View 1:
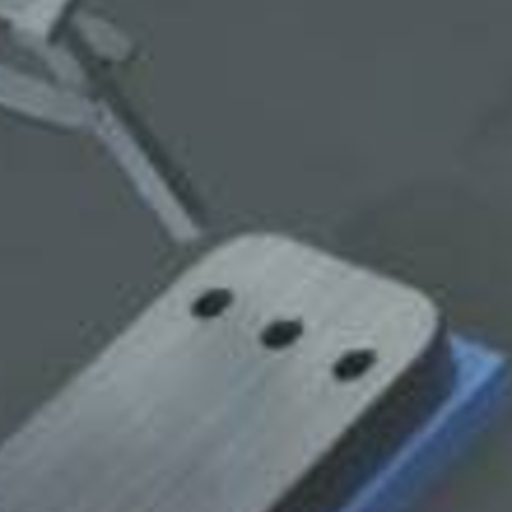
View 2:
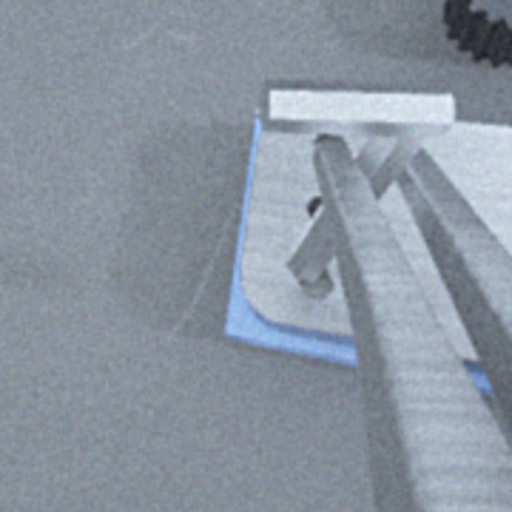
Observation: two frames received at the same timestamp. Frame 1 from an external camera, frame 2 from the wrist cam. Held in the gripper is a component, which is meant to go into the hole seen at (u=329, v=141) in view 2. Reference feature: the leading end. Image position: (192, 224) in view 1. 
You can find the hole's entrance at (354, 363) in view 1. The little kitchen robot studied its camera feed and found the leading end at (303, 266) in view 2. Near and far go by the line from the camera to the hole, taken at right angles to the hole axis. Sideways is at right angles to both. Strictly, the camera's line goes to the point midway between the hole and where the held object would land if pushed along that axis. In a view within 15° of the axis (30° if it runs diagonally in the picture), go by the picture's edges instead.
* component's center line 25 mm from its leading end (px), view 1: (141, 154)
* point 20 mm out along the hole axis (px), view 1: (321, 282)
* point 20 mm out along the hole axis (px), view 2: (330, 109)
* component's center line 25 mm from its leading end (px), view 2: (334, 222)
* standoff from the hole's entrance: 17 mm
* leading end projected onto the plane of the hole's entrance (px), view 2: (304, 283)
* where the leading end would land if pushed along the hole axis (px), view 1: (219, 290)
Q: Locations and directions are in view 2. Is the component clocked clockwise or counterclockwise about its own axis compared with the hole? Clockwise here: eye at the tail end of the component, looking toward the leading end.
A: counterclockwise
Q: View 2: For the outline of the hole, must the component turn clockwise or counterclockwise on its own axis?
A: clockwise
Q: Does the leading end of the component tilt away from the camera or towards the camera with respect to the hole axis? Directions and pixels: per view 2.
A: towards
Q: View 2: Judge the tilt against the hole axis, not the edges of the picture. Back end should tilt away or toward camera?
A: toward
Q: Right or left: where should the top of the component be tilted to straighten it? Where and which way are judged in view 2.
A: left
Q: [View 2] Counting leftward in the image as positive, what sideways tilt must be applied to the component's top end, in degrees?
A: 15°
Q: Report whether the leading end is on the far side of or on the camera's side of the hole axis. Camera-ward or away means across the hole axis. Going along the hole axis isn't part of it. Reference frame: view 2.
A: camera's side
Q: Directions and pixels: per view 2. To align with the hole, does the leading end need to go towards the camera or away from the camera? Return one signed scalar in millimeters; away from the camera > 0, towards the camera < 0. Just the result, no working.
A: 40
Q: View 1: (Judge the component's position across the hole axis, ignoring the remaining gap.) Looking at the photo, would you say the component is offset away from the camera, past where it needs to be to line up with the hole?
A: Yes
